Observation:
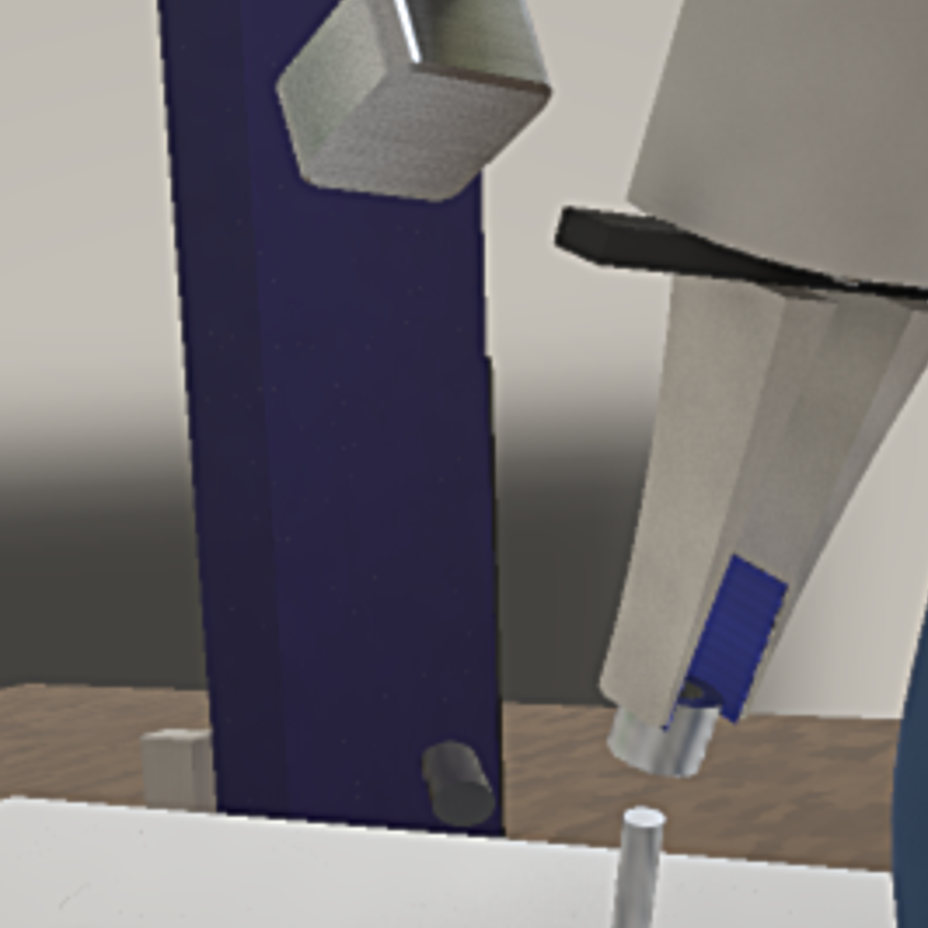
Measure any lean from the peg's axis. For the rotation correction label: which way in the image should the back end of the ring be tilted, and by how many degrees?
Left, 11.6°
